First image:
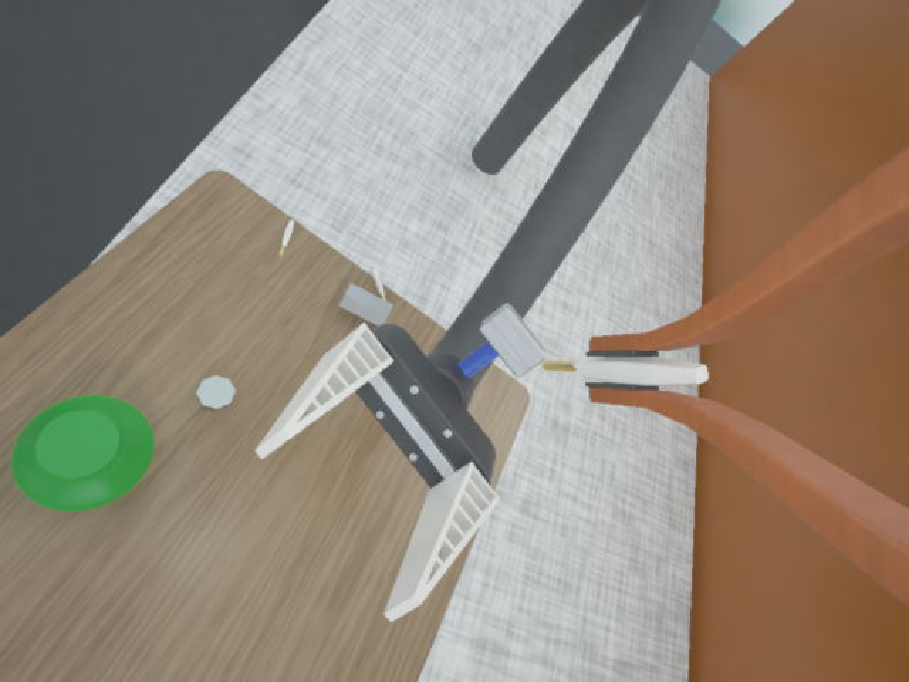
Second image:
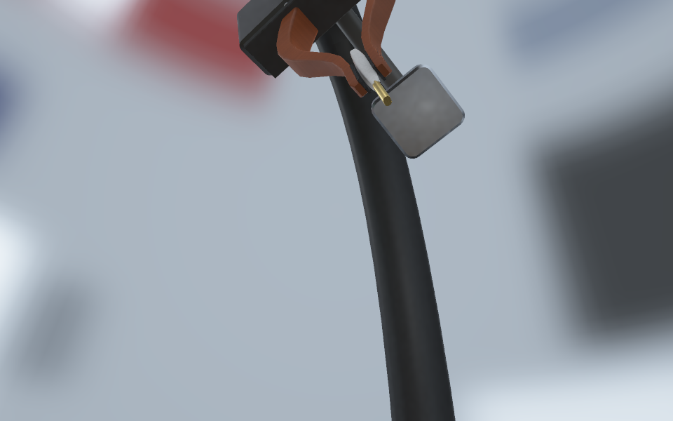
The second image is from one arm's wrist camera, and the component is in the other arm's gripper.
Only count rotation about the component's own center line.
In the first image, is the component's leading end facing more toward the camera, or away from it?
away
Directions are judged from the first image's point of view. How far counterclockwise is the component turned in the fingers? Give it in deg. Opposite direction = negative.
17
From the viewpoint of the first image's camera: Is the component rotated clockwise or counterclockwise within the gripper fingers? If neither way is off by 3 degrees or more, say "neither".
counterclockwise
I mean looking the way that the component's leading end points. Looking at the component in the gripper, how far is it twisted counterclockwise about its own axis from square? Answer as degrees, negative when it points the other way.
17
